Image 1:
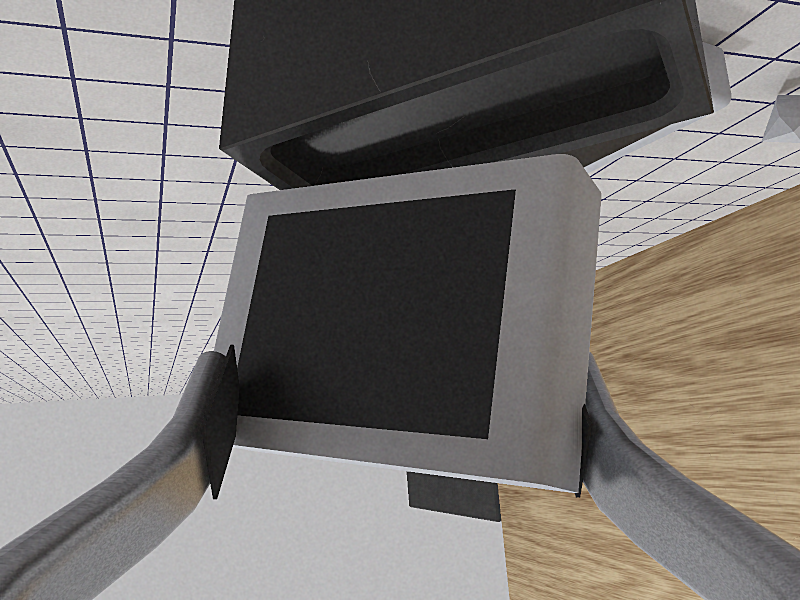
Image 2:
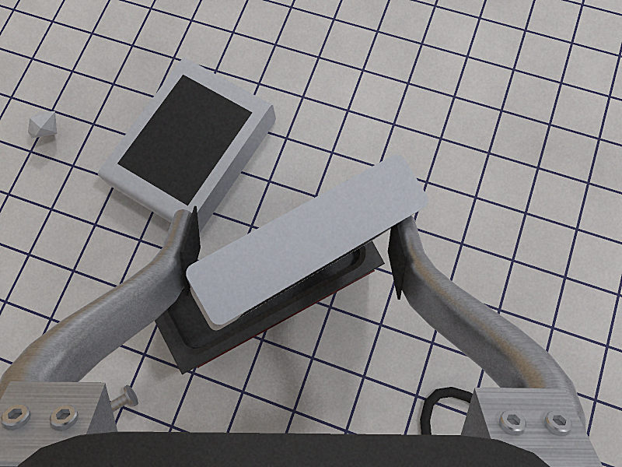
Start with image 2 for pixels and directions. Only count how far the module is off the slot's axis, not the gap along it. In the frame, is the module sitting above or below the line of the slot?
Above

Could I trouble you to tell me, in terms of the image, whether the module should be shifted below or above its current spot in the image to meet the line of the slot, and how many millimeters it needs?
Below, 6 mm

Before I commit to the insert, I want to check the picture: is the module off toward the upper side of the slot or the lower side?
It's off toward the upper side in the picture.

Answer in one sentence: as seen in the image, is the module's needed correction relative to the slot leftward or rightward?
Its needed correction is leftward.

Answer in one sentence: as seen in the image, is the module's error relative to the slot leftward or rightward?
Its error is rightward.

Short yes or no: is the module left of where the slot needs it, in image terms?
No

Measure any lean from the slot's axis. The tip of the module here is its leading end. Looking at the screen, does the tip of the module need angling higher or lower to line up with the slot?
Higher

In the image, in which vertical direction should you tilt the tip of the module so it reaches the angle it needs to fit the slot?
Up

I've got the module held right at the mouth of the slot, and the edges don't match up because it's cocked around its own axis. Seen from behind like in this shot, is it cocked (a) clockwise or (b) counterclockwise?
b

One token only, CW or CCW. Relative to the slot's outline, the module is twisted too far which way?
CCW

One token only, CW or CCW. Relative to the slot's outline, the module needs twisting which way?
CW

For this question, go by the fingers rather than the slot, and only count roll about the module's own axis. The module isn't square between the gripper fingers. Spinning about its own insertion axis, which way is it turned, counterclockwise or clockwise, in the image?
counterclockwise

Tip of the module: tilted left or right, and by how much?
Left by 8°
